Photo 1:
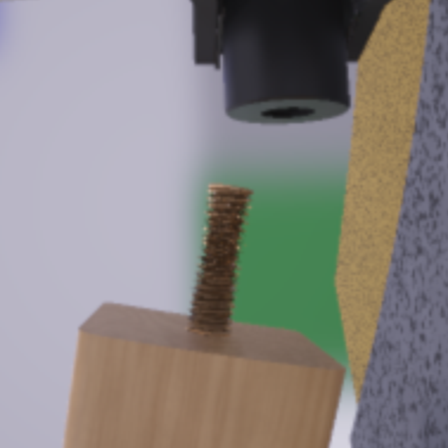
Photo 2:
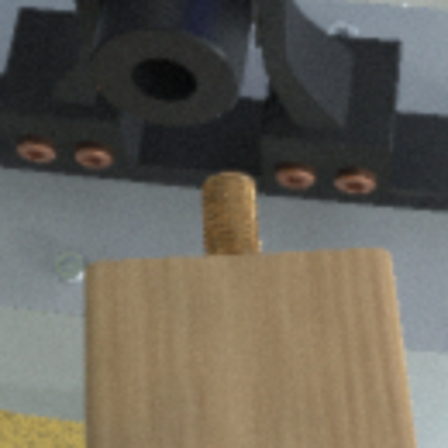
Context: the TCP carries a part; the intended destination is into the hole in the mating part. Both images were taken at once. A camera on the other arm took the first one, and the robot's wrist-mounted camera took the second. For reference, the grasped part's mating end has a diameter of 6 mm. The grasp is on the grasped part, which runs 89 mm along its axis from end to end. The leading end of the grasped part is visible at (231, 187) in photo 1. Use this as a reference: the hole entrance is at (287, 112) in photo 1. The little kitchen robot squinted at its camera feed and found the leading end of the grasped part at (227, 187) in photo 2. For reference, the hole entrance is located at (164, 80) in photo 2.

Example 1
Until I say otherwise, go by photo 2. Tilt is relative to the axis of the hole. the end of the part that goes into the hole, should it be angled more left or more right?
right

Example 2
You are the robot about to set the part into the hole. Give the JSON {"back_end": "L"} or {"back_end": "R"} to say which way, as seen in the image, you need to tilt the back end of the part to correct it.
{"back_end": "L"}

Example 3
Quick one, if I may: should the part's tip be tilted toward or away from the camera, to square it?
Toward

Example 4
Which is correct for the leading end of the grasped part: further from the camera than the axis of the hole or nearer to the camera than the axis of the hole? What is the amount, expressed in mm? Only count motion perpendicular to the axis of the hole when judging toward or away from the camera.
Further, 3.3 mm

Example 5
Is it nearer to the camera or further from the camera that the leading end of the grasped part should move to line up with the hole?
Nearer
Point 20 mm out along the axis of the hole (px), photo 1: (294, 260)
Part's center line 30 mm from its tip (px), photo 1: (193, 418)
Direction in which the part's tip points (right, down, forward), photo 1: [0.16, -0.99, 0.05]
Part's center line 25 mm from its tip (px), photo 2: (242, 389)
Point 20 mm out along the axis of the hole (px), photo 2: (132, 228)
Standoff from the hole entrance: 10.4 mm
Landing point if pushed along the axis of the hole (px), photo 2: (240, 113)
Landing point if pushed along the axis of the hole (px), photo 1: (228, 106)
